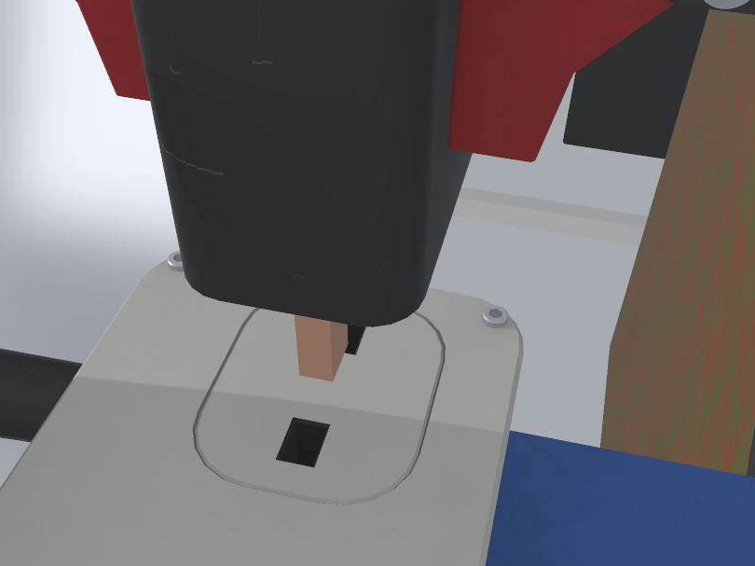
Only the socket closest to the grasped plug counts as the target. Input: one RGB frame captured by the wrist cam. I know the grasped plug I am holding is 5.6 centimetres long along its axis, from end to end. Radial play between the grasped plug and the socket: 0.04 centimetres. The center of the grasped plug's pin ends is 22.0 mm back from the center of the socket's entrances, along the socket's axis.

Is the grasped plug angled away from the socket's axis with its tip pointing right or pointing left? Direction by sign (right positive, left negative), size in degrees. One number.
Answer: 0.5
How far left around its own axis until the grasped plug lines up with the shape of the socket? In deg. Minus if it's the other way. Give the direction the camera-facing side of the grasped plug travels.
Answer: -0.7
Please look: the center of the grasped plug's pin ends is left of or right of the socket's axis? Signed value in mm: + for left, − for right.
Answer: -3.6
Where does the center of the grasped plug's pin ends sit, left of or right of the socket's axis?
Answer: Right
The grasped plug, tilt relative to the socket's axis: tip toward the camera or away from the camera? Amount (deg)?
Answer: Toward, 0.1 degrees
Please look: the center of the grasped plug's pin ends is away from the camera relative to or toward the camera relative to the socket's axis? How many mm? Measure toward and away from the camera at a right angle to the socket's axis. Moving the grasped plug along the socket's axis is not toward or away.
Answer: Toward, 5.9 mm
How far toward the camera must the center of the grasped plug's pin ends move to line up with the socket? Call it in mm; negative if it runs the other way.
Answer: -5.9
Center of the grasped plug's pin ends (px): (349, 301)
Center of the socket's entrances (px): (325, 385)
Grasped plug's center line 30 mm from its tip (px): (344, 83)
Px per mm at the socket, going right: 6.8
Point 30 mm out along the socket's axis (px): (318, 222)
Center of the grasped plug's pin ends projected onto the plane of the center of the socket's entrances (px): (351, 414)
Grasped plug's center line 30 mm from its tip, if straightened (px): (347, 83)
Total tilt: 0.5 degrees
